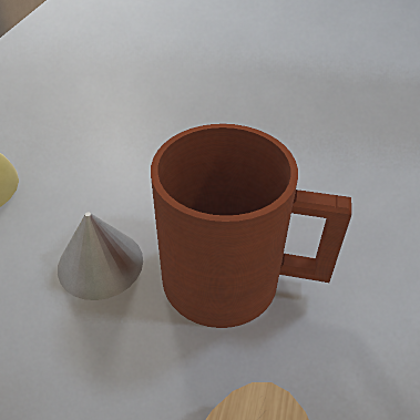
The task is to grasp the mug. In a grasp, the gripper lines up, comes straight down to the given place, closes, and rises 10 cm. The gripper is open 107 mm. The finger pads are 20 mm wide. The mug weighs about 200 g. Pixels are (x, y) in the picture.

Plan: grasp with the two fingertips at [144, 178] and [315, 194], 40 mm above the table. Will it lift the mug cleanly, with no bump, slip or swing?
No
